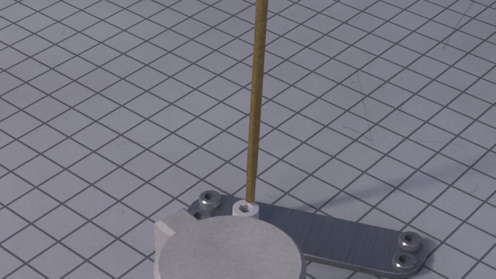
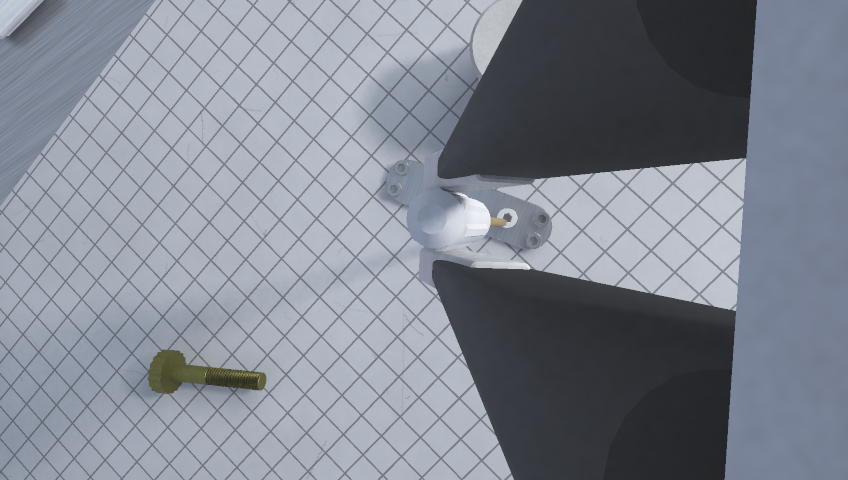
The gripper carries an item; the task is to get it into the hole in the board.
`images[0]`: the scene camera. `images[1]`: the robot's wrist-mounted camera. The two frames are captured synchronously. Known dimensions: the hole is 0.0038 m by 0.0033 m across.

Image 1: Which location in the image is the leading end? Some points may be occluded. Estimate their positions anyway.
(249, 200)
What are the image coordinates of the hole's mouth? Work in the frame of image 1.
(245, 207)
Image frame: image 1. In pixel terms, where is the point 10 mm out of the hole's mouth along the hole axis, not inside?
(245, 181)
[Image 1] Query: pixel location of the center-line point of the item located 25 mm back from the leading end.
(254, 132)
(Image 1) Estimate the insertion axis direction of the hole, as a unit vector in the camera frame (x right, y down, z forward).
[-0.01, 0.81, 0.59]
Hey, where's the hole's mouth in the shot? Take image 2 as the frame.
(506, 218)
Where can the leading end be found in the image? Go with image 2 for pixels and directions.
(503, 222)
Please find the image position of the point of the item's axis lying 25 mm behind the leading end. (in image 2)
(495, 222)
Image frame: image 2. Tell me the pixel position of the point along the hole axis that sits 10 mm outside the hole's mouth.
(505, 218)
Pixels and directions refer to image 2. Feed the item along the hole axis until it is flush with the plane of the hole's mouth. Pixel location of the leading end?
(503, 222)
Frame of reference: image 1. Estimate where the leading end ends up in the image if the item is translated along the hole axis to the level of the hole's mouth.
(249, 203)
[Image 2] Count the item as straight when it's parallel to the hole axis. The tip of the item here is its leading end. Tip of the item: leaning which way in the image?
Right
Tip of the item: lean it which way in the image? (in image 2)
Left
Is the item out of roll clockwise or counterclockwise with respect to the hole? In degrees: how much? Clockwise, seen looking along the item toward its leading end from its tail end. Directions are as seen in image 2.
Unclear from this view: probably between 2 degrees counterclockwise and 33 degrees counterclockwise. A closer look or another angle would help.
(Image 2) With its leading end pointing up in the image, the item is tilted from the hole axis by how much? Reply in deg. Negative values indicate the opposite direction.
-1
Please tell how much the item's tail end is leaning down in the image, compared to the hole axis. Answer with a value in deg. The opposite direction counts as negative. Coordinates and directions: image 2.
-1
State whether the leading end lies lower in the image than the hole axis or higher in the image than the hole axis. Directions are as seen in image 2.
lower
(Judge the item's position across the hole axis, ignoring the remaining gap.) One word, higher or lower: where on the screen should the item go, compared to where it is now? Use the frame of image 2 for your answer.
higher
